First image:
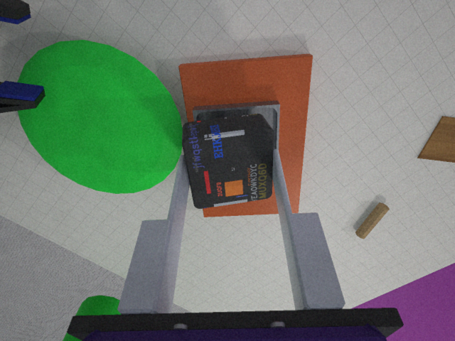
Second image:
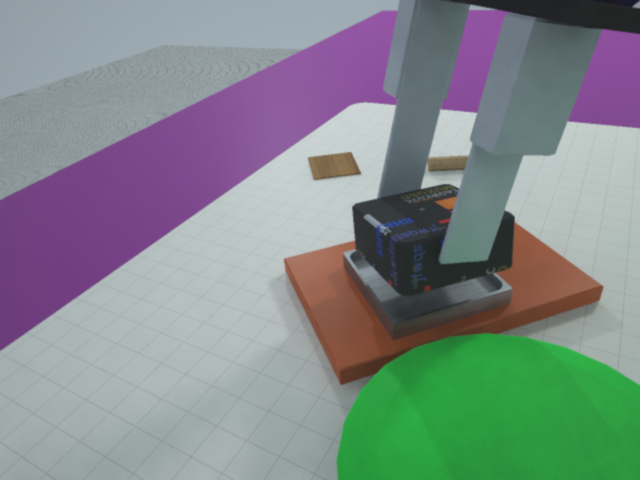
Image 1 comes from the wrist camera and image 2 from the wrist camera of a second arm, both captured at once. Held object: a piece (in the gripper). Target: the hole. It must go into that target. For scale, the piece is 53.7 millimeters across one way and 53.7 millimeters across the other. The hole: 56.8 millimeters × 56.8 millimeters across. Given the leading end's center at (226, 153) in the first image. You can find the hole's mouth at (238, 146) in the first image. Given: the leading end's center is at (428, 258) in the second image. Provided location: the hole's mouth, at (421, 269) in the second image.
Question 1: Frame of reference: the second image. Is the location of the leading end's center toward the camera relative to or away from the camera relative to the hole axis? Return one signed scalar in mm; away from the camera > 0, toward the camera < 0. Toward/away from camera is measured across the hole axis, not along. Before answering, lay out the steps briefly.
The second image: leading end at (428, 258), hole at (421, 269)
The first image: leading end at (226, 153), hole at (238, 146)
Let g be the gap along the axis, d the offset away from the second image's camera, and s the offset to the right in the second image
s ≈ 2.9 mm
In the second image it looks 5.3 mm out along the axis: 0.8 g + 0.6 d = 5.3
In the first image it looks -8.6 mm across the axis (right is positive): 0.87 d - 0.49 s = -8.6
Solving: g = 12.8 mm, d = -8.3 mm
Answer: -8.3
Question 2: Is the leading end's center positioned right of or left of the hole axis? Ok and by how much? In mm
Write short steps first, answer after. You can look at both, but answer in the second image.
Leading end at (428, 258), hole at (421, 269)
Gap along the axis ≈ 12.7 mm
Pushed straight in, it lands at (427, 279)
Its miss has a component of 6.2 px right
Scale that way ≈ 2.12 px/mm
Offset = 6.2 / 2.12 = 2.9 mm
Answer: right, 2.9 mm
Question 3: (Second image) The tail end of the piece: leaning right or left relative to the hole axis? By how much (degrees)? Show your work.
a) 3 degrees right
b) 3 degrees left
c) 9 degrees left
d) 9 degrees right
Leading end at (428, 258)
20 mm back along its center line: (427, 218)
If it were straight, that would be at (430, 220)
The difference has a component of 2.9 px left
At about 2.32 px/mm, that's 2.9 / 2.32 = 1.2 mm
Its tail end leans asin(1.2 / 20) = 3° that way, so its leading end points right
Answer: b
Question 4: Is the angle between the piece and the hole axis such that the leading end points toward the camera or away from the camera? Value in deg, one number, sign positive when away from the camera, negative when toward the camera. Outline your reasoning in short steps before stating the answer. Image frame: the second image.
If it were straight, the piece would be seen about 55° from end-on
It's seen about 63° from end-on
Its tail end leans 63 - 55 = 8° away from the camera, so its leading end points toward the camera
Answer: -8
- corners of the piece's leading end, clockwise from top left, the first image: (182, 123), (262, 113), (262, 178), (194, 188)
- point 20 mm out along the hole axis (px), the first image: (238, 160)
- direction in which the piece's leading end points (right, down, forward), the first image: [-0.14, -0.53, 0.83]
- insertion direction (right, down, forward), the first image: [0.02, -0.53, 0.85]
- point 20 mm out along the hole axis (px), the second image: (423, 234)
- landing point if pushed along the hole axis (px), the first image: (226, 145)
